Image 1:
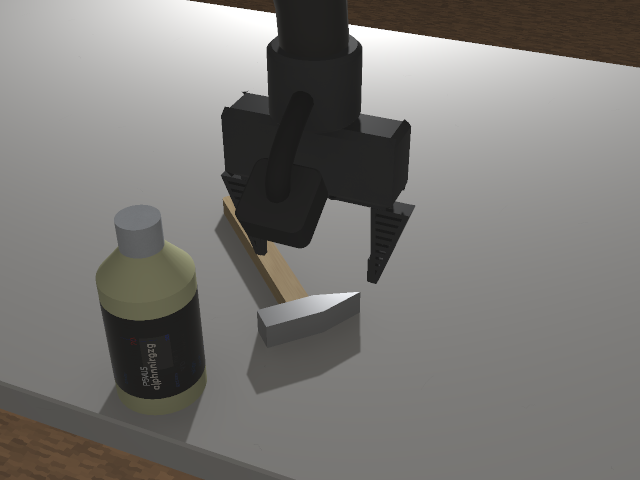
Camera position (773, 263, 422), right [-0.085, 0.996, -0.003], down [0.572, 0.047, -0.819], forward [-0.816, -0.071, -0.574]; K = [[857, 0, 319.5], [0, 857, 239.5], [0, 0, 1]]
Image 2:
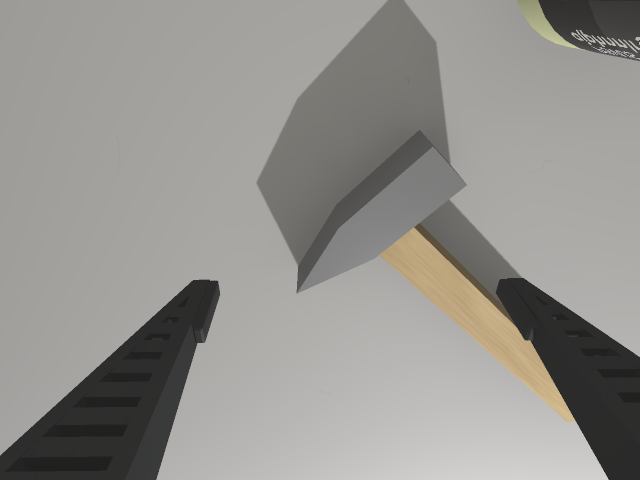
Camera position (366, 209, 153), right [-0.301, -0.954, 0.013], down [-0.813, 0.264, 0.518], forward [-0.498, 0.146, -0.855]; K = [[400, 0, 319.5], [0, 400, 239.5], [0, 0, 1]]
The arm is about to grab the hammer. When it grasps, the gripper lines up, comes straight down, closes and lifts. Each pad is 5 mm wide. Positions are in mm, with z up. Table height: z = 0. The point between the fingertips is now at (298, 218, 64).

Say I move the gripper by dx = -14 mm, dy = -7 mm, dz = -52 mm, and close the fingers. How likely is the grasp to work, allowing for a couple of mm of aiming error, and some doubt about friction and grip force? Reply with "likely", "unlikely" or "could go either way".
could go either way

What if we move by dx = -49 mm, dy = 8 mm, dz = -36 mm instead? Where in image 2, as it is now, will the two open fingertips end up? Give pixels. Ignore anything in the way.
(269, 326) and (453, 325)

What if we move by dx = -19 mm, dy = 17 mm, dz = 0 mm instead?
(195, 347) and (445, 345)
